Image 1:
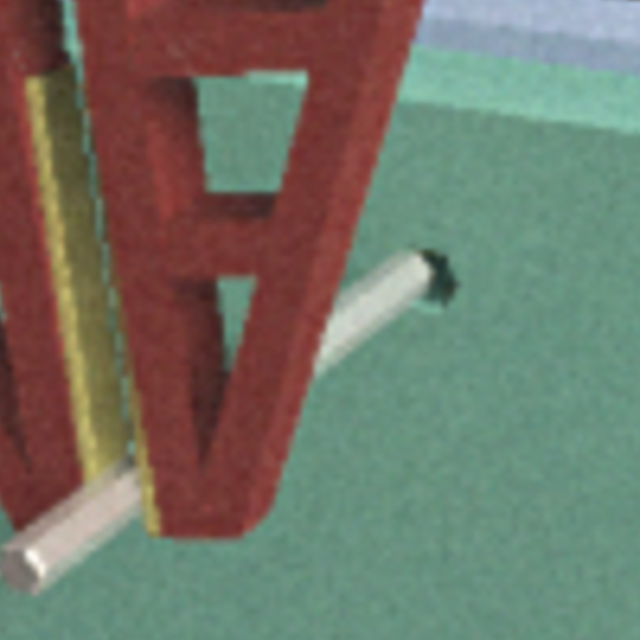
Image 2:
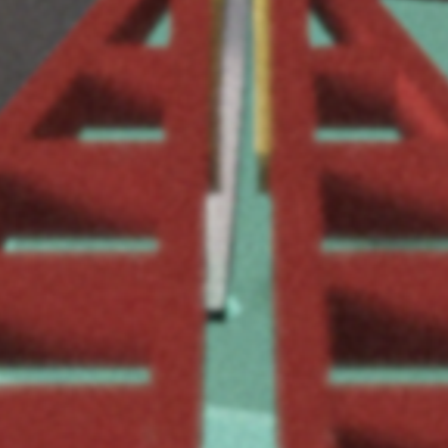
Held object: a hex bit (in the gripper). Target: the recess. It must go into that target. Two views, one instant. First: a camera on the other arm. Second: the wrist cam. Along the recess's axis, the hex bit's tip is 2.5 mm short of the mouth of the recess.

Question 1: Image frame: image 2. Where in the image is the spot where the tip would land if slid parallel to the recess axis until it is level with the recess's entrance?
(214, 317)
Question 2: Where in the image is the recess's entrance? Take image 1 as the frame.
(425, 280)
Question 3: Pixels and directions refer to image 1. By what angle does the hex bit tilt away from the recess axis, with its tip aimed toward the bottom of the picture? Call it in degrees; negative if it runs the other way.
0
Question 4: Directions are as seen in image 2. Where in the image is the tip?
(213, 298)
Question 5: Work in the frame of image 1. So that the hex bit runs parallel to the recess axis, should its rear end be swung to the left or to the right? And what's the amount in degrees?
right, 3°
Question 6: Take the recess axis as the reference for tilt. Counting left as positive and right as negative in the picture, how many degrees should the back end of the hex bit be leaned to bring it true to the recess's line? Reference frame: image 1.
-3°
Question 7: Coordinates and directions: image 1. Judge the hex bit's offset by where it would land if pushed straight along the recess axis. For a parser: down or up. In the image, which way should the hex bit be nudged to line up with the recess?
down
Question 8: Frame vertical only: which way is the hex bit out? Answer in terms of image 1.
Toward the top
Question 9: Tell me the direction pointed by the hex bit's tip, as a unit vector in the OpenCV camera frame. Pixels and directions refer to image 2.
[-0.06, 0.86, 0.50]
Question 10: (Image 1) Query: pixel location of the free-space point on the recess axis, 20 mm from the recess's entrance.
(307, 387)
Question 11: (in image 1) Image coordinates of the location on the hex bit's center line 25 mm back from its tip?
(235, 406)
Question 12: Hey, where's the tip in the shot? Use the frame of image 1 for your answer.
(411, 273)
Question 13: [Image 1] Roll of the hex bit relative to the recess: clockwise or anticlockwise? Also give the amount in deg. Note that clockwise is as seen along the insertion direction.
Unclear from this view: probably between 5° anticlockwise and 34° anticlockwise. A closer look or another angle would help.
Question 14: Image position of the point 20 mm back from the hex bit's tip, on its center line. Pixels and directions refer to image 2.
(226, 133)
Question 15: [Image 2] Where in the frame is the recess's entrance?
(215, 307)
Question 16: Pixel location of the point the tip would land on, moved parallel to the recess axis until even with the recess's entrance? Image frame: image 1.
(425, 260)
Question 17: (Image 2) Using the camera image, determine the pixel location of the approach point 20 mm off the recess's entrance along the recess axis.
(215, 144)
